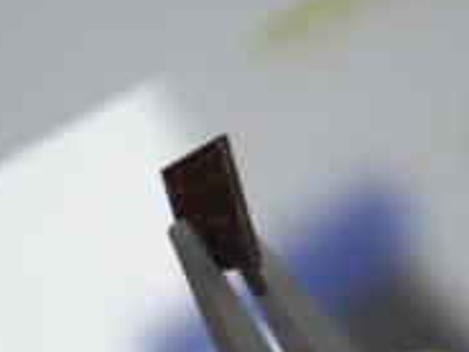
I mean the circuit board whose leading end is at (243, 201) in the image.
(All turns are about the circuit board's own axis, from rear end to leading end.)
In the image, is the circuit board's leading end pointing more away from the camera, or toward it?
Toward
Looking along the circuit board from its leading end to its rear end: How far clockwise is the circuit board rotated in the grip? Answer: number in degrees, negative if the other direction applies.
16.2
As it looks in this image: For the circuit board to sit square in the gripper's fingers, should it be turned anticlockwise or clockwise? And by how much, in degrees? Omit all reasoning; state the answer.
16.2° anticlockwise
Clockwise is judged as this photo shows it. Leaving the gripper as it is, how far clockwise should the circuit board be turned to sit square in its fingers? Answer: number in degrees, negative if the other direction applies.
-16.2
